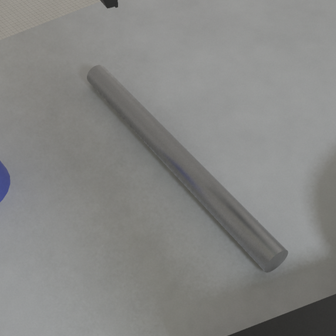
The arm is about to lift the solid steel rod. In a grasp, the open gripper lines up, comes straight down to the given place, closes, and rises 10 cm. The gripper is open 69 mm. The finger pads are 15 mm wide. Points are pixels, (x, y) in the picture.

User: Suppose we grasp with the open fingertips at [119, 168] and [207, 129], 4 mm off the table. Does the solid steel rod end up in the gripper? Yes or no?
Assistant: Yes
